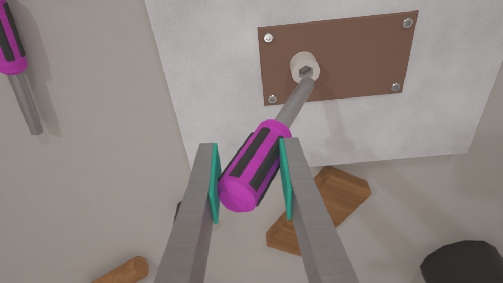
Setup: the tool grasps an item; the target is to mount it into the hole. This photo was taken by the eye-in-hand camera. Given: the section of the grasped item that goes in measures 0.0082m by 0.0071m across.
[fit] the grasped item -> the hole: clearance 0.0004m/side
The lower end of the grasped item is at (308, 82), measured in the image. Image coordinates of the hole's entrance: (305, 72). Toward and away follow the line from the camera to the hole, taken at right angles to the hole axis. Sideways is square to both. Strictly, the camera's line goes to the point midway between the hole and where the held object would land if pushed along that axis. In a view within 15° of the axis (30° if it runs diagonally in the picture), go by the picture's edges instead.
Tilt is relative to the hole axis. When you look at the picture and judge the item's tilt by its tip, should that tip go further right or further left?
The tip should go further left.
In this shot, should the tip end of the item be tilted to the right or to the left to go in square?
It should be tilted to the left.
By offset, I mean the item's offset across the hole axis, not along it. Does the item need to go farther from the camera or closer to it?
Closer to the camera, by 1.4 mm.
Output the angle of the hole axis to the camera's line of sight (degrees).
28°
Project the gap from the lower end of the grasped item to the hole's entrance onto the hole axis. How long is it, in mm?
8.5 mm
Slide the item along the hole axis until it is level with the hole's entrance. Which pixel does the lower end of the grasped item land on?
(305, 75)
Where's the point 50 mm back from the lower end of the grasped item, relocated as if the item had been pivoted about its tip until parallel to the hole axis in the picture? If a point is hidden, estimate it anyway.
(327, 138)
